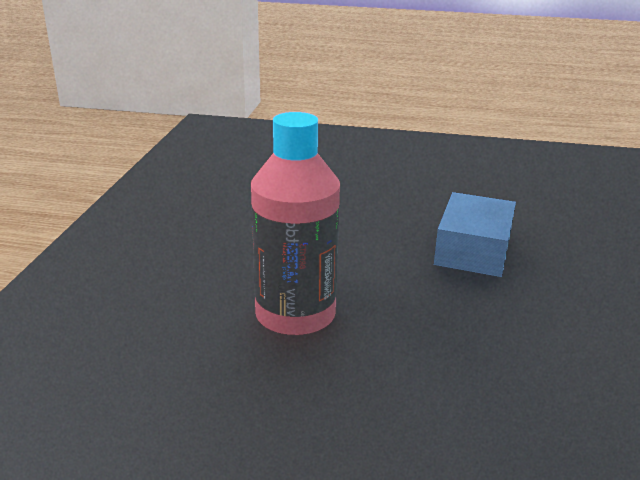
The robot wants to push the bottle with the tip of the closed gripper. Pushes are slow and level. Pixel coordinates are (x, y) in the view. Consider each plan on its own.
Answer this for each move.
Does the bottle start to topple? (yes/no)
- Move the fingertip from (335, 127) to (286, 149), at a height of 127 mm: yes
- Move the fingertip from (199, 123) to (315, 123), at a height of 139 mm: yes
